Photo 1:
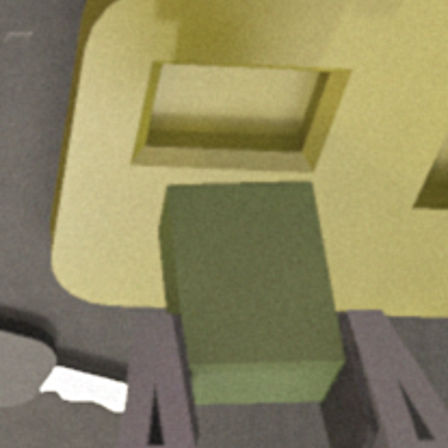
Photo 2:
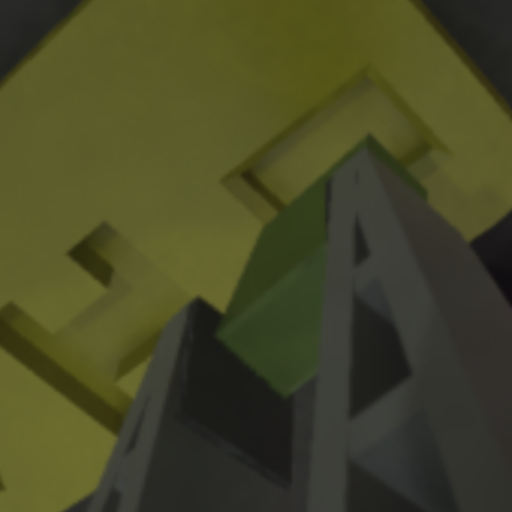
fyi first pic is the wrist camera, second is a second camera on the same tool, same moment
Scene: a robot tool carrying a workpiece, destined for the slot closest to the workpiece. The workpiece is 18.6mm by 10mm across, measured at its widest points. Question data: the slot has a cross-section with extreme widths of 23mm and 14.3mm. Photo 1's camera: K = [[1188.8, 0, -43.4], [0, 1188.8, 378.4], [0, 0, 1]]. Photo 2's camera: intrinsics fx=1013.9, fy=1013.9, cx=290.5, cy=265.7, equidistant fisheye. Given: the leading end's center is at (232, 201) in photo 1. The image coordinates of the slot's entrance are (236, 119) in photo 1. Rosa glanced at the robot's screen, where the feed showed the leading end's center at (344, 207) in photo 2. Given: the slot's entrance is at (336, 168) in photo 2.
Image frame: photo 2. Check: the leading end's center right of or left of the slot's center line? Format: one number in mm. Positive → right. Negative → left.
0.8
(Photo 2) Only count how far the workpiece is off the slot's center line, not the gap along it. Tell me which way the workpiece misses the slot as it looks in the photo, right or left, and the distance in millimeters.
Right, 0.8 millimeters
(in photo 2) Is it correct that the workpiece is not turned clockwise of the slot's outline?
Yes
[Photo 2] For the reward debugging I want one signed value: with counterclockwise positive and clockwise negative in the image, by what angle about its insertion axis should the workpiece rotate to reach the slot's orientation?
-5°
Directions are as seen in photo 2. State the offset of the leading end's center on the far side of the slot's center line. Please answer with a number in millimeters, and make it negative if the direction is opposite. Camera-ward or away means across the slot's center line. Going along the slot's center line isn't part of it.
-2.9
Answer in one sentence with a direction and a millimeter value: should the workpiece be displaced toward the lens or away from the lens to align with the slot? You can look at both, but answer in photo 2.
It should be displaced 2.9 mm away from the lens.
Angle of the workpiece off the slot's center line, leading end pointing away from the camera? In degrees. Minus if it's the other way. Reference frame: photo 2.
8
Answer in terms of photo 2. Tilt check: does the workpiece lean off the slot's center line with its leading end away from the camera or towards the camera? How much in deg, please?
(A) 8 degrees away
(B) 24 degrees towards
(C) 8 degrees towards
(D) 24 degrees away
A
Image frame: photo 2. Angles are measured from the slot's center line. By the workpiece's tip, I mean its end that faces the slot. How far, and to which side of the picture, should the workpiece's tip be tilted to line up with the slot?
8° to the left
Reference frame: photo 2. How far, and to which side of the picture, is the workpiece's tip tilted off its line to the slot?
8° to the right
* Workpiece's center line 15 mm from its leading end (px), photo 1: (245, 298)
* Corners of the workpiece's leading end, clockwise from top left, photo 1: (171, 184), (304, 180), (290, 218), (163, 222)
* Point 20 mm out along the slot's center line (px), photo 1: (259, 219)
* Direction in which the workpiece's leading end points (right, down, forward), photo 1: [-0.01, -0.89, 0.46]
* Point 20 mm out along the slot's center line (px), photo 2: (339, 251)
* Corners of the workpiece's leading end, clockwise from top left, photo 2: (271, 226), (370, 138), (419, 188), (319, 271)
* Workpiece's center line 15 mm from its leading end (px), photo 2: (328, 262)
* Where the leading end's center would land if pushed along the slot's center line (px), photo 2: (341, 149)
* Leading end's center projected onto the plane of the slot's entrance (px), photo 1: (216, 129)
